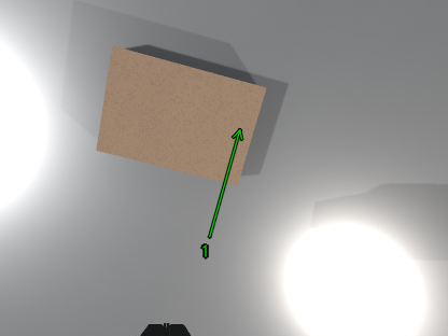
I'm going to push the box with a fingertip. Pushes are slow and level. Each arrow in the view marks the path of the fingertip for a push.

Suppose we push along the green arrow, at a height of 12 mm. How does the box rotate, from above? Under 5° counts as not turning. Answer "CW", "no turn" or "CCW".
CCW
